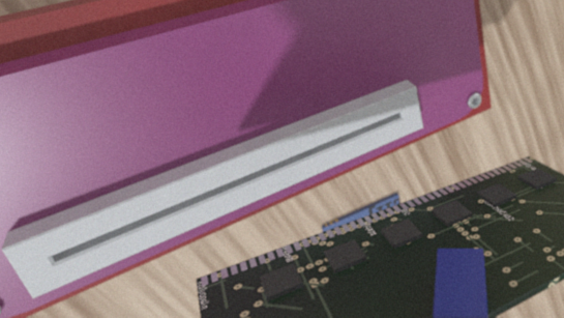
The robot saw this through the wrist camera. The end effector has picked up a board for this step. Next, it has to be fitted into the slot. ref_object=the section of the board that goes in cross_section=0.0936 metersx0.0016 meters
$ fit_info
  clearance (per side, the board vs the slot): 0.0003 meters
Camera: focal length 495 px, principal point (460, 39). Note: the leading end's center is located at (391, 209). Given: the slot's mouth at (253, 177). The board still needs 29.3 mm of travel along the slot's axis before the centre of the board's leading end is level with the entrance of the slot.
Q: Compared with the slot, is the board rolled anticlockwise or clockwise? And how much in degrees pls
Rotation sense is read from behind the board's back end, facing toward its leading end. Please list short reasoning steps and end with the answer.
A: Across its leading end, its midline runs from (208, 277) to (522, 160)
Matched to the slot, that would run from (215, 299) to (520, 142)
So it's rolled about 8° clockwise
=> Clockwise, 8°
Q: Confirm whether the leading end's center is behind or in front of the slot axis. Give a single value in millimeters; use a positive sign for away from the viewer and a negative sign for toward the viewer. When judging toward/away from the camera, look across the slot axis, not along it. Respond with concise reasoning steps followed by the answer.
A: Leading end at (391, 209), slot at (253, 177)
Gap along the axis ≈ 29.3 mm
Pushed straight in, it lands at (352, 158)
Its miss has a component of 35.7 px away from the viewer
Scale that way ≈ 2.79 px/mm
Offset = 35.7 / 2.79 = 12.8 mm
=> 12.8
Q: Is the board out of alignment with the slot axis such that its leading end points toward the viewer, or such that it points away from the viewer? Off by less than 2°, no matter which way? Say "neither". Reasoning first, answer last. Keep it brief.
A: If it were straight, the board would be seen about 42° from end-on
It's seen about 35° from end-on
Its back end leans 42 - 35 = 7° toward the viewer, so its leading end points away from the viewer
=> Away
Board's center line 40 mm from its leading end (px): (471, 293)
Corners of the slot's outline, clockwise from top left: (60, 253), (395, 115), (397, 120), (64, 259)
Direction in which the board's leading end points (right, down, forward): [-0.52, -0.13, 0.85]
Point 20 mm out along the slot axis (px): (268, 216)
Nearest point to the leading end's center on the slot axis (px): (277, 238)
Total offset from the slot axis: 29.3 mm
